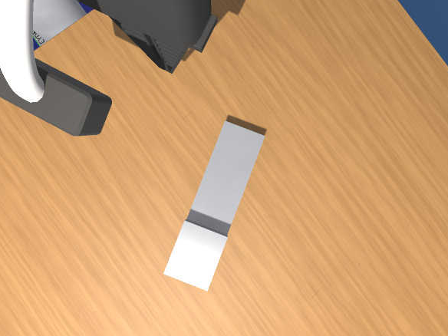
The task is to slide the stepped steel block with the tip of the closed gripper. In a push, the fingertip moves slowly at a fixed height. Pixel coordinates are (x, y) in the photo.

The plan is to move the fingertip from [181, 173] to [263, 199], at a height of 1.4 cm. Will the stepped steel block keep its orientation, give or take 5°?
No

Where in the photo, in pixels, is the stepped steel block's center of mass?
[211, 215]

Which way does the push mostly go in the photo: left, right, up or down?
right
